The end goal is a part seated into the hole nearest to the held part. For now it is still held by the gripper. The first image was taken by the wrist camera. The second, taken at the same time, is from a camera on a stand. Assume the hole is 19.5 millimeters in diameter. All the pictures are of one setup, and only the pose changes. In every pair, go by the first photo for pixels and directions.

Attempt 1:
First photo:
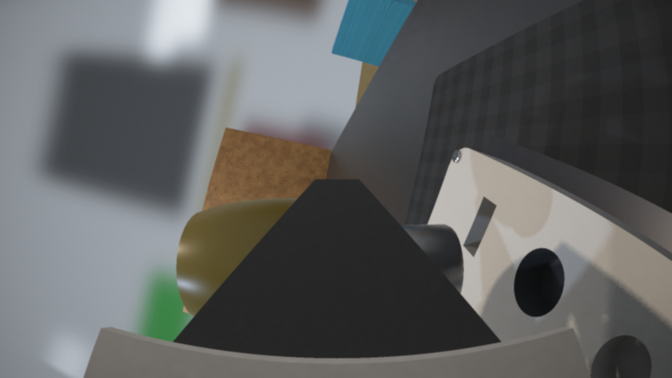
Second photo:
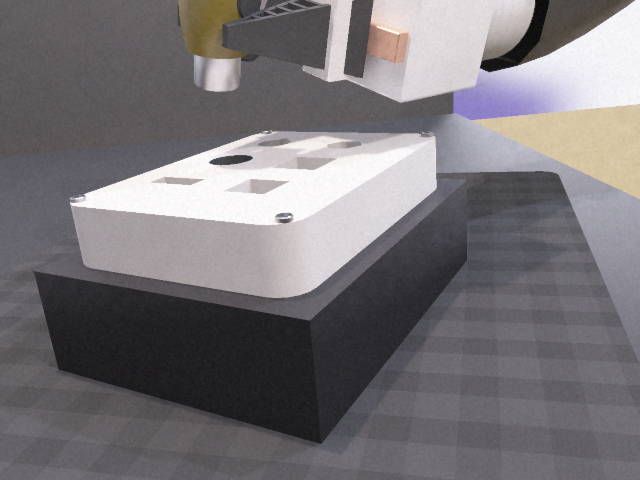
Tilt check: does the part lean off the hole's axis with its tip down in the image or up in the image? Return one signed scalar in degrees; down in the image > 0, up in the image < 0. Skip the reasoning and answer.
-10

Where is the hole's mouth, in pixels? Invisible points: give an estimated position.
(537,282)

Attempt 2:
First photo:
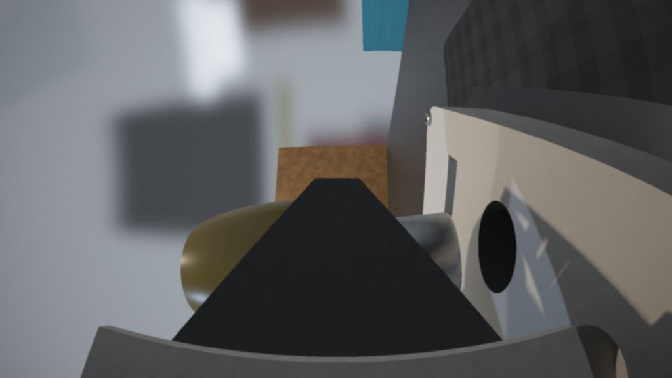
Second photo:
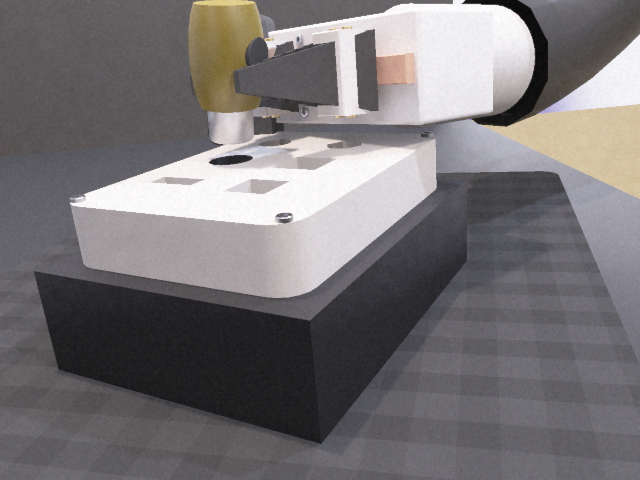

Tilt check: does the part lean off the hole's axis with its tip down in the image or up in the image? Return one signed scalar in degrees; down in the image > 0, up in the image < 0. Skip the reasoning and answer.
-4

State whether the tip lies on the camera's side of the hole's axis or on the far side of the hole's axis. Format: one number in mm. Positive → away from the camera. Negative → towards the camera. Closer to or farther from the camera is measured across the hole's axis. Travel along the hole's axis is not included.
1.1

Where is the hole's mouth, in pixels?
(494,247)

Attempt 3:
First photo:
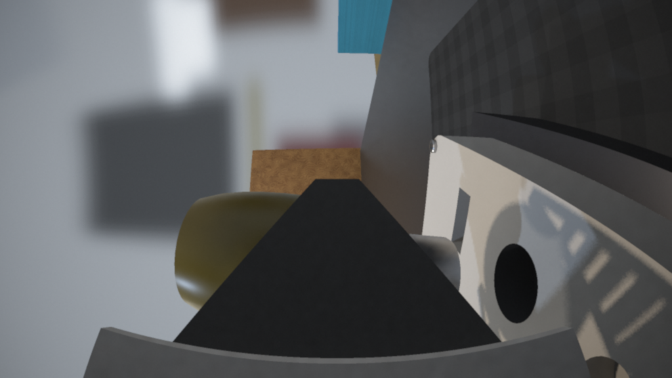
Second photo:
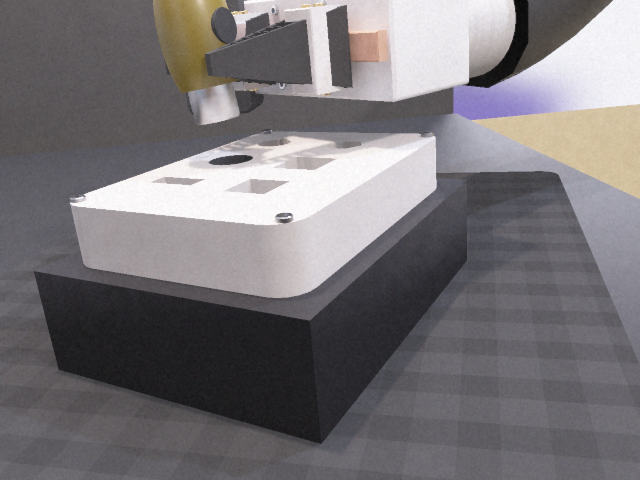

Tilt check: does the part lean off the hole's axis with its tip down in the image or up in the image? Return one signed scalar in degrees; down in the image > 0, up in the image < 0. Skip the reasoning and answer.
7

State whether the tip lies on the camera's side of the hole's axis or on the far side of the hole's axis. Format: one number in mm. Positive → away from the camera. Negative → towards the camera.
1.8

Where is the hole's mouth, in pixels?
(513,283)

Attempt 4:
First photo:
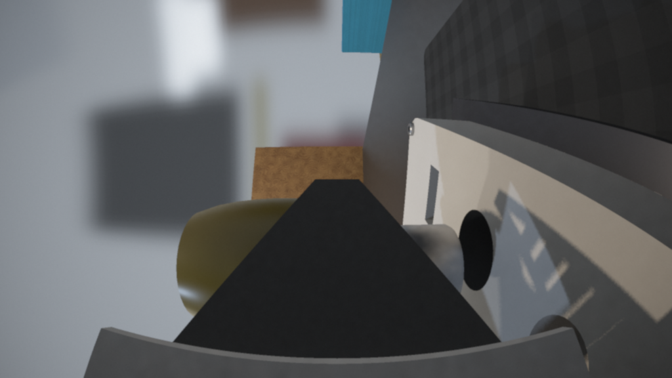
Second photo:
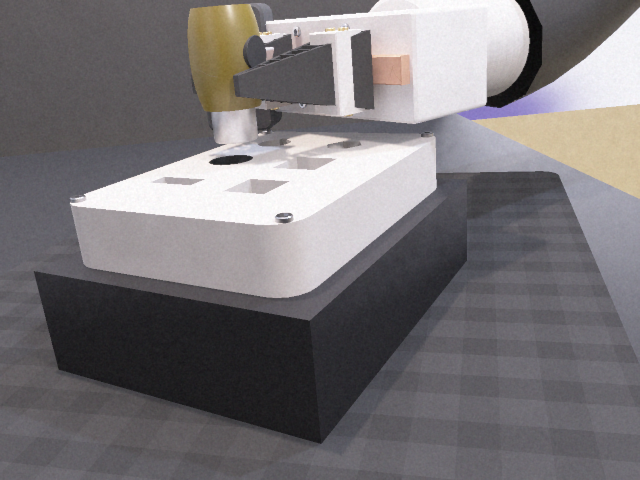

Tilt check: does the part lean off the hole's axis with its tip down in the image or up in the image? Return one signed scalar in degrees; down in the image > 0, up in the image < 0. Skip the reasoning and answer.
0

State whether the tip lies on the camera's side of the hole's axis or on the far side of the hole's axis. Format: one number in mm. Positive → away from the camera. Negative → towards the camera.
-2.7

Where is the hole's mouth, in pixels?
(473,250)

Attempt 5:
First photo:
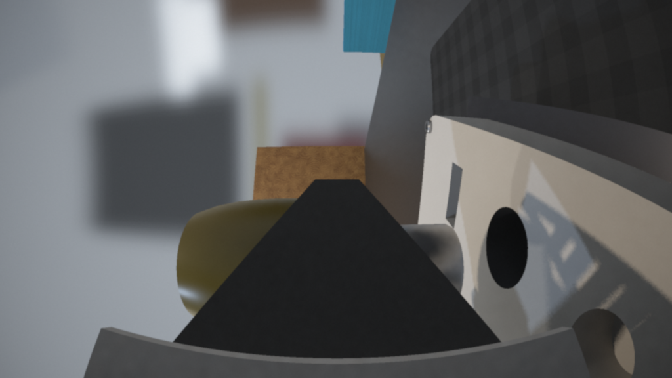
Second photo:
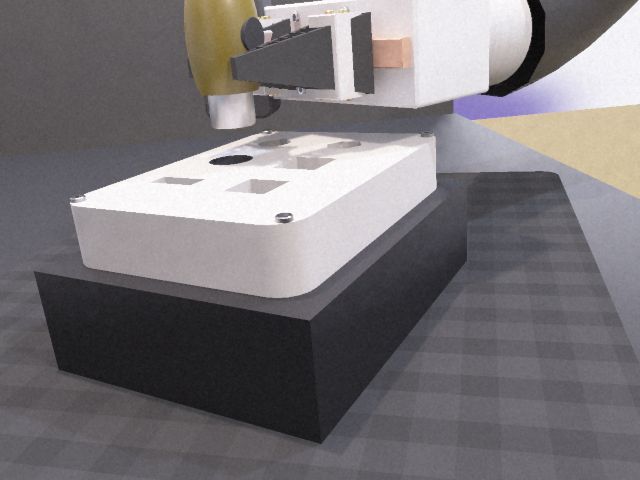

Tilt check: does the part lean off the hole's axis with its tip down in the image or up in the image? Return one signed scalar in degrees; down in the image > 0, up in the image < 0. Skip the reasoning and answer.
0

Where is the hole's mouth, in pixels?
(504,248)
